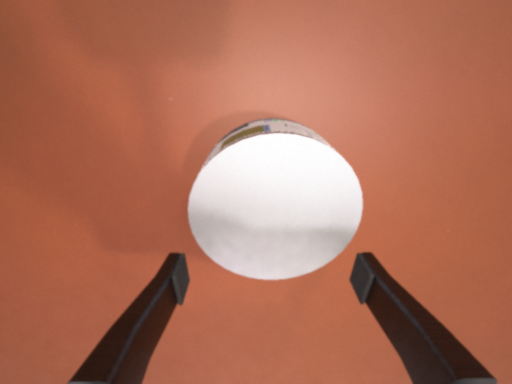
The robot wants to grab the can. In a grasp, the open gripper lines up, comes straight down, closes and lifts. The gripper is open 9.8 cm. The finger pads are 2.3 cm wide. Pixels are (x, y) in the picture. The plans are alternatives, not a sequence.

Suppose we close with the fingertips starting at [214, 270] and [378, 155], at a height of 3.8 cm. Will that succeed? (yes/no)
no

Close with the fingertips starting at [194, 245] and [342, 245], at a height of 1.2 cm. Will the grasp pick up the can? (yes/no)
no

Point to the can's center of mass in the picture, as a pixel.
[272, 201]

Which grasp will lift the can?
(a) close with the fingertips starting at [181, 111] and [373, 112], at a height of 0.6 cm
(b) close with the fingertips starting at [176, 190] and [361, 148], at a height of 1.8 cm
(b)

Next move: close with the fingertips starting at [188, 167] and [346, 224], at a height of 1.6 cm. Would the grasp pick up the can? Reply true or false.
true

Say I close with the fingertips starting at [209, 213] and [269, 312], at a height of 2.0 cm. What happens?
A finger hits the can on the way in.
